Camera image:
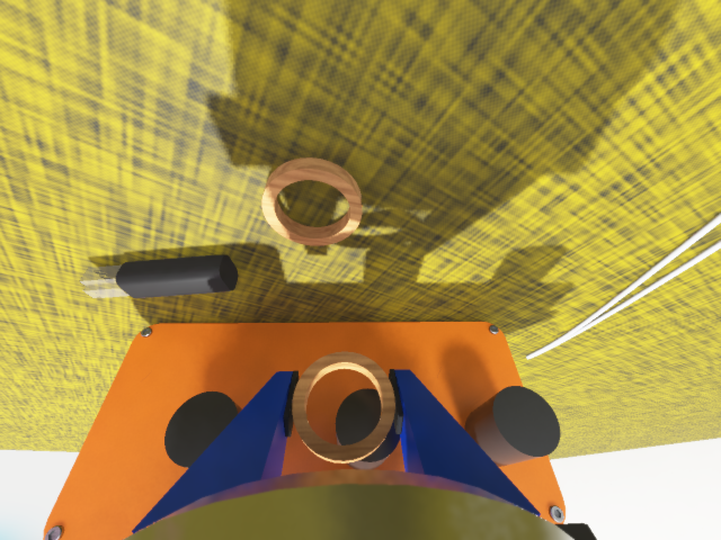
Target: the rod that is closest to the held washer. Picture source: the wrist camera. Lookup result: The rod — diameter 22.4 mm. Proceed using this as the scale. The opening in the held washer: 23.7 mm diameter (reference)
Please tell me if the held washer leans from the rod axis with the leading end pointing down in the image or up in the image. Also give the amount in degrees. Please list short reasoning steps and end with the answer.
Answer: Leading end at [344, 405]
10 mm back along its center line: [344, 396]
If it were straight, that would be at [344, 396]
The difference has a component of 0.0 px down in the image
At about 3.6 px/mm, that's 0.0 / 3.6 = 0.0 mm
Its rear end leans asin(0.0 / 10) = 0° that way
Final answer: 0°
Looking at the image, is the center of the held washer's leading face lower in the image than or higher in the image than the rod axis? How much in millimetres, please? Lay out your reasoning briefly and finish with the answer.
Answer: Leading end at [344, 405], rod at [368, 422]
Gap along the axis ≈ 9.0 mm
Pushed straight on, it lands at [344, 412]
Its miss has a component of 10.1 px up in the image
Scale that way ≈ 3.22 px/mm
Offset = 10.1 / 3.22 = 3.1 mm
Final answer: Higher, 3.1 mm
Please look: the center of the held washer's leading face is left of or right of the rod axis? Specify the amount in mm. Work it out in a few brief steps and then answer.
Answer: Leading end at [344, 405], rod at [368, 422]
Gap along the axis ≈ 9.0 mm
Pushed straight on, it lands at [344, 412]
Its miss has a component of 24.9 px left
Scale that way ≈ 2.96 px/mm
Offset = 24.9 / 2.96 = 8.4 mm
Final answer: Left, 8.4 mm
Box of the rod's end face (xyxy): [335, 388, 402, 461]
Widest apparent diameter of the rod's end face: 74 px
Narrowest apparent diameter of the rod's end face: 66 px
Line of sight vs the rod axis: 12°
